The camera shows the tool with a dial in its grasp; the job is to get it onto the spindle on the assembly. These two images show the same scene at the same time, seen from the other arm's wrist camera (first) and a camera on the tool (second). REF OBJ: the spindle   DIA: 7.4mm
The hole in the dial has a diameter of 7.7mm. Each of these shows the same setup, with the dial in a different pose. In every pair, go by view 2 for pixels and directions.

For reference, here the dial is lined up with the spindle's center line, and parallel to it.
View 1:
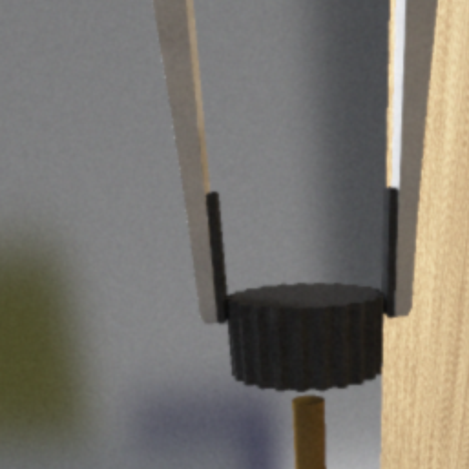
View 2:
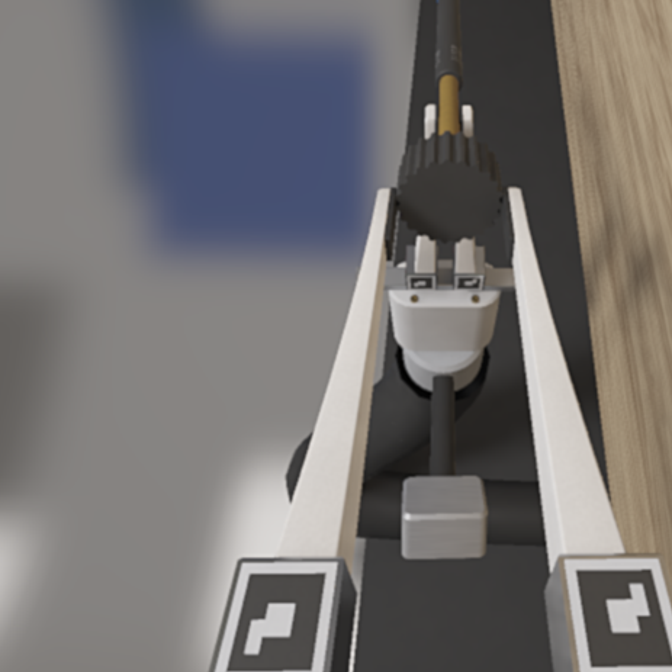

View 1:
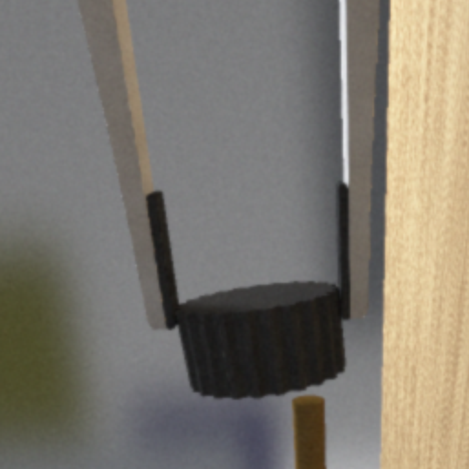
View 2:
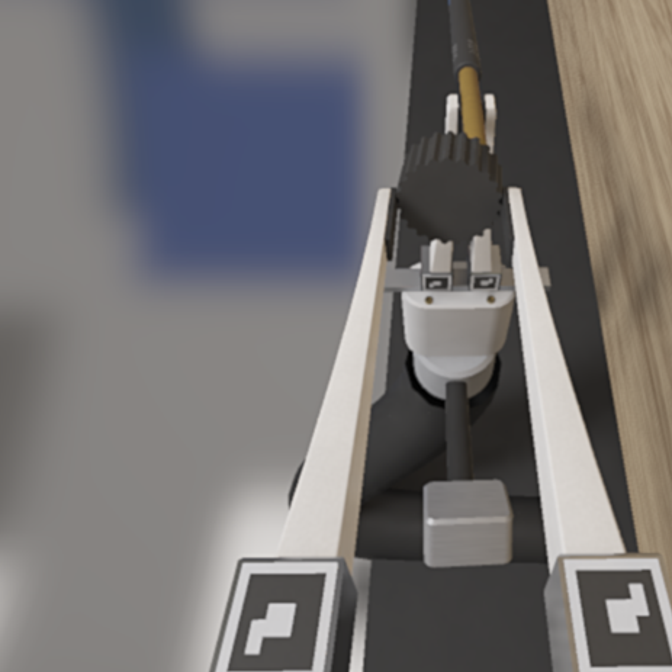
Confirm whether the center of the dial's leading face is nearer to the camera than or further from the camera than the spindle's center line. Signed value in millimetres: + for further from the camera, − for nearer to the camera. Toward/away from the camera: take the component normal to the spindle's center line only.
5.2
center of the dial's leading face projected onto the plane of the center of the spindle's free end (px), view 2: (451, 162)

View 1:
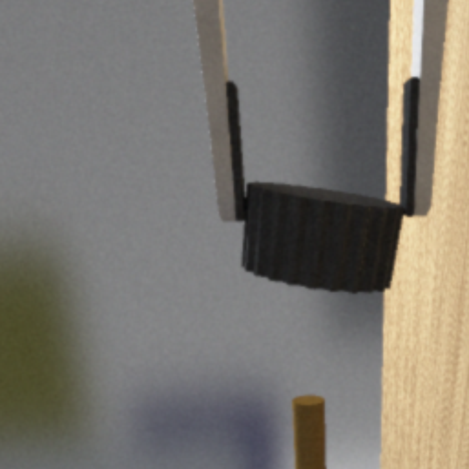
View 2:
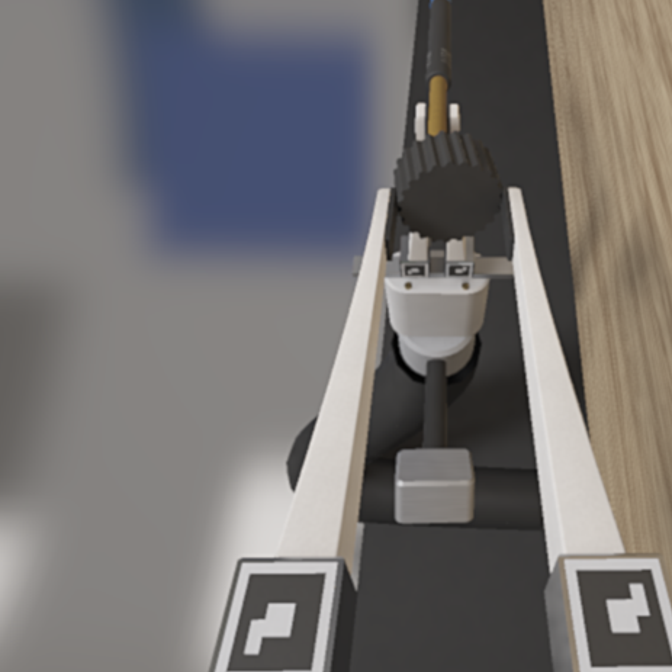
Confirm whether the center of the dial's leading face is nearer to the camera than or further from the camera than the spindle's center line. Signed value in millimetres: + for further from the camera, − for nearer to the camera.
-10.0
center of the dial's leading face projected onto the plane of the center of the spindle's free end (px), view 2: (444, 132)

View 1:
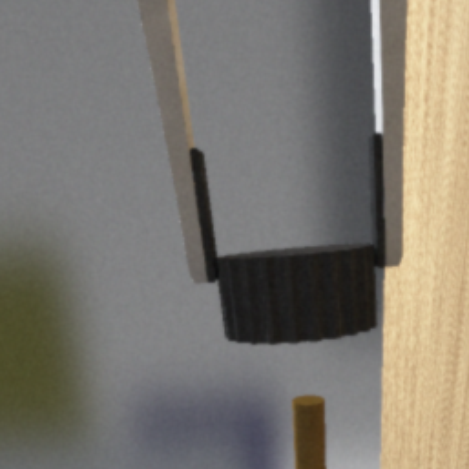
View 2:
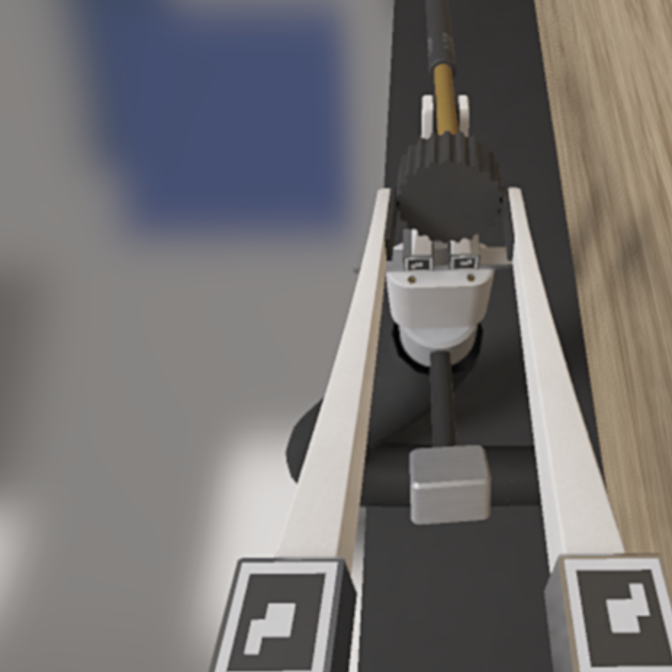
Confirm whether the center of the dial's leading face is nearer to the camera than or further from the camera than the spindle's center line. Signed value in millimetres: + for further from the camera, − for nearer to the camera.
-2.7
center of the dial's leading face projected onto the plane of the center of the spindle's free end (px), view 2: (447, 147)

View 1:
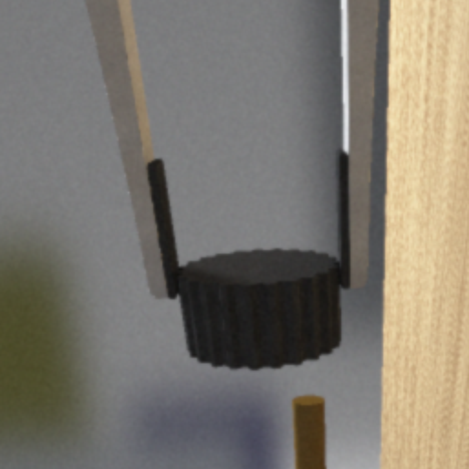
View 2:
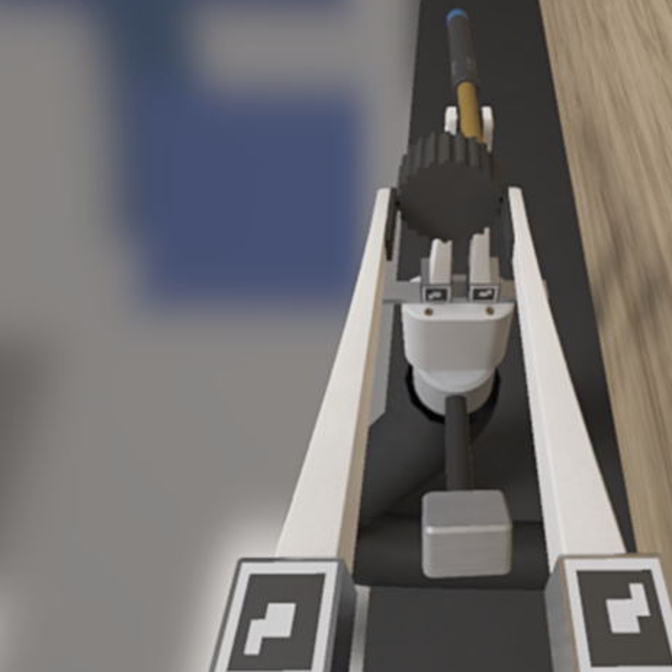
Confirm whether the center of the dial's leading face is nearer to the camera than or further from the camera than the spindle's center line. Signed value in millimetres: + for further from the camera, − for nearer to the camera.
-0.8
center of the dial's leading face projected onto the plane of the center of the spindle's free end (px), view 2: (448, 154)

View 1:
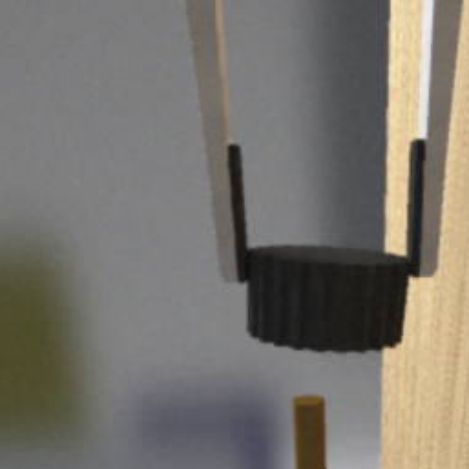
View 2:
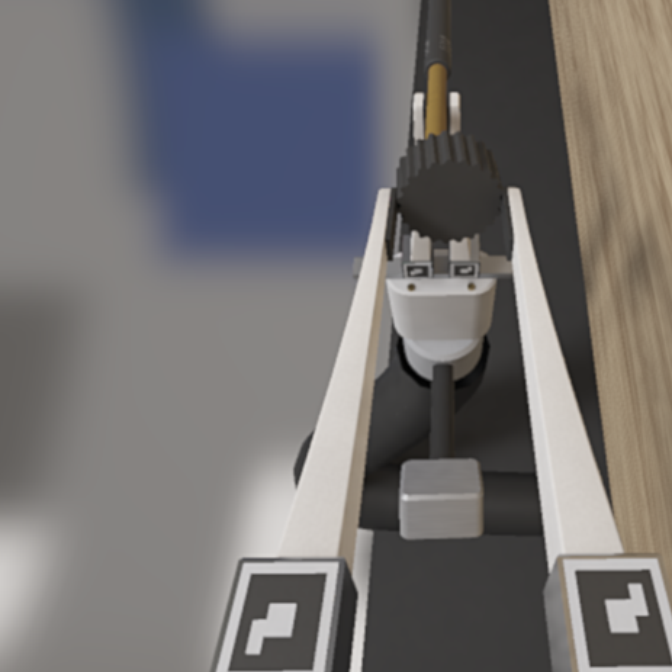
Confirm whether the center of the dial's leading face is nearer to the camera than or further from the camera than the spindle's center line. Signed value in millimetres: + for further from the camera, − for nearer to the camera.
1.1
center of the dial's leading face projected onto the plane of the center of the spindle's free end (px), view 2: (446, 149)
